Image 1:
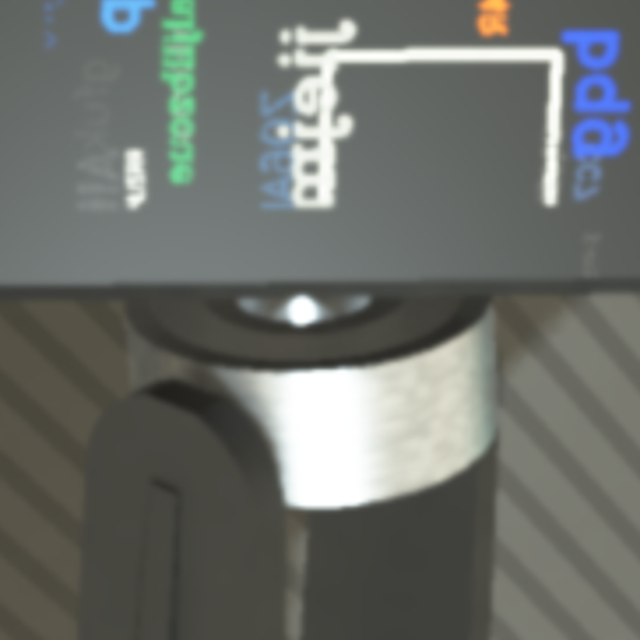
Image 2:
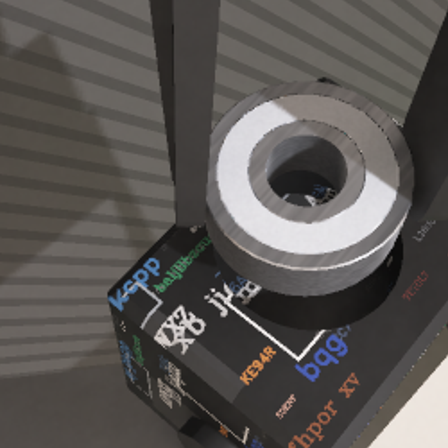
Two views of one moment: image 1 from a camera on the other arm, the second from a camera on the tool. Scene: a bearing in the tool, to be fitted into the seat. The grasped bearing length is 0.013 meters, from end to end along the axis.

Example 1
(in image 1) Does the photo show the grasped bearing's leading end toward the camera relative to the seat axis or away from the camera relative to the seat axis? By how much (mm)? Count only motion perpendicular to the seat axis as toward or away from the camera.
away, 3.1 mm

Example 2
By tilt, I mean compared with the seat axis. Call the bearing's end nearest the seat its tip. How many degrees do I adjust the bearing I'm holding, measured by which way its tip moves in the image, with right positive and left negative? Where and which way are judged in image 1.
5°
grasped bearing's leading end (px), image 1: (304, 291)
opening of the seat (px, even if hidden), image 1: (307, 183)
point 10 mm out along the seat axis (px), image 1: (305, 281)
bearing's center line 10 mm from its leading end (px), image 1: (311, 385)
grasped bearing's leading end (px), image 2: (301, 203)
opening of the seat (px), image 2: (307, 241)
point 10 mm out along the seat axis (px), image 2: (314, 217)
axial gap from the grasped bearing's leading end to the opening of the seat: 12.3 mm
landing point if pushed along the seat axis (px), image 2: (293, 234)
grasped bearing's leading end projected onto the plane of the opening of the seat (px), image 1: (307, 173)

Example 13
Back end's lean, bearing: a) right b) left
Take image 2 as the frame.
b
